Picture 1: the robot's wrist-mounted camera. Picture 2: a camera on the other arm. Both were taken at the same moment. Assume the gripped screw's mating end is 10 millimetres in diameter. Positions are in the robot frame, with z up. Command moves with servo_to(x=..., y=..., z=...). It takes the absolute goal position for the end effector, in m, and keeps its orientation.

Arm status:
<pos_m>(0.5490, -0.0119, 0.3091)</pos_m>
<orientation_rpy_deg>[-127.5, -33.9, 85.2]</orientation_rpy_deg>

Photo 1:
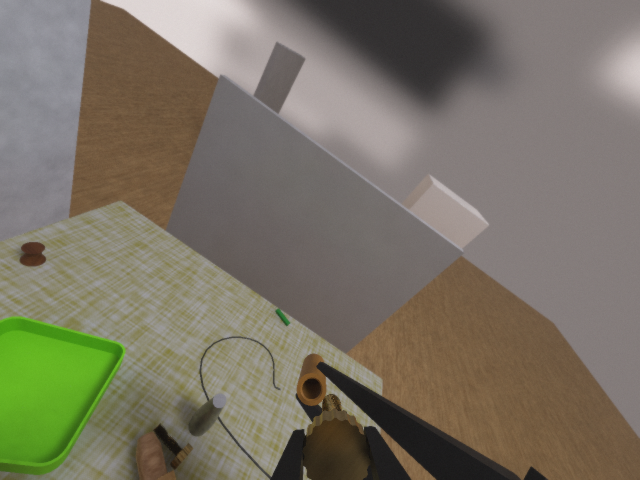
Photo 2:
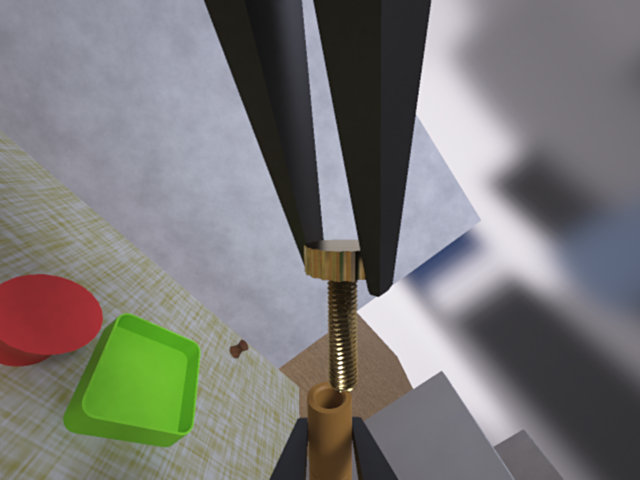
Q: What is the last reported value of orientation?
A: [-127.5, -33.9, 85.2]

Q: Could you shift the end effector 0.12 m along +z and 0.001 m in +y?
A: servo_to(x=0.5490, y=-0.0109, z=0.4291)
